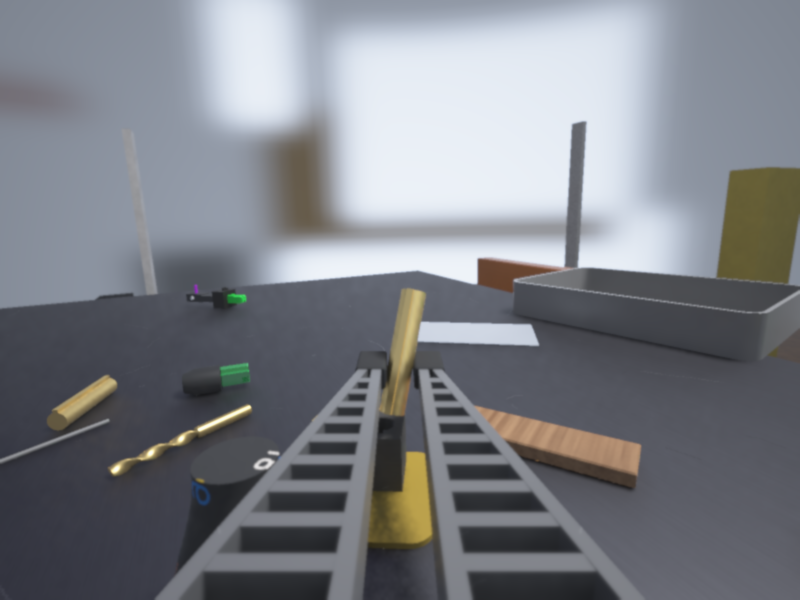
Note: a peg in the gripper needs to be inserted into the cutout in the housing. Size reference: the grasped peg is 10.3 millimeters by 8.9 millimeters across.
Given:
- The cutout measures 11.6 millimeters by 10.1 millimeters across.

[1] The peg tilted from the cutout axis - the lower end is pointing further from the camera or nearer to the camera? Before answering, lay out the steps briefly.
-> If it were straight, the peg would be seen about 63° from end-on
It's seen about 81° from end-on
Its upper end leans 81 - 63 = 18° further from the camera, so its lower end points nearer to the camera
=> Nearer

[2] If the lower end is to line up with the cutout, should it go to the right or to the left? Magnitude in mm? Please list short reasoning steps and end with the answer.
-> Lower end at [391, 412], cutout at [380, 423]
Gap along the axis ≈ 6.1 mm
Pushed straight in, it lands at [392, 428]
Its miss has a component of 12.2 px to the right
Scale that way ≈ 2.82 px/mm
Offset = 12.2 / 2.82 = 4.3 mm
=> 4.3 mm left

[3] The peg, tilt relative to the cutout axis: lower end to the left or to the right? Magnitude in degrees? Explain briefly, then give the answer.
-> Lower end at [391, 412]
30 mm back along its center line: [407, 327]
If it were straight, that would be at [389, 329]
The difference has a component of 19.3 px to the right
At about 2.9 px/mm, that's 19.3 / 2.9 = 6.7 mm
Its upper end leans asin(6.7 / 30) = 13° that way, so its lower end points to the left
=> 13° left

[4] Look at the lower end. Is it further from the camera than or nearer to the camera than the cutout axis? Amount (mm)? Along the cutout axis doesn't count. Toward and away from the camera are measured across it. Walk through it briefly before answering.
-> Lower end at [391, 412], cutout at [380, 423]
Gap along the axis ≈ 6.1 mm
Pushed straight in, it lands at [392, 428]
Its miss has a component of 5.6 px nearer to the camera
Scale that way ≈ 1.39 px/mm
Offset = 5.6 / 1.39 = 4.0 mm
=> 4.0 mm nearer

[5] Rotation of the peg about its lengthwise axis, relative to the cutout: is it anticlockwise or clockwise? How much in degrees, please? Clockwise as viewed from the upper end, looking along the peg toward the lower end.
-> 11° clockwise
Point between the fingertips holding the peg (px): [400, 360]
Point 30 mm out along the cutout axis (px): [376, 343]
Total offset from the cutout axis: 5.9 mm
